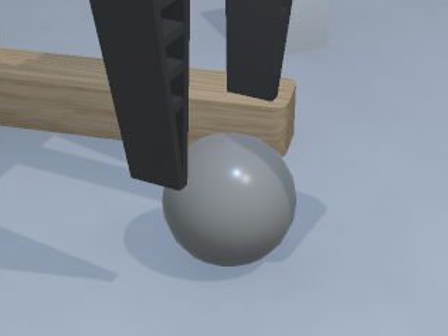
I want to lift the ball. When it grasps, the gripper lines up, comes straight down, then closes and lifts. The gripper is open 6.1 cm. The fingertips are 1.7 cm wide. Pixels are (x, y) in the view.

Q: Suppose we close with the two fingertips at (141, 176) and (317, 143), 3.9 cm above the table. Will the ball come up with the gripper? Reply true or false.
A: false
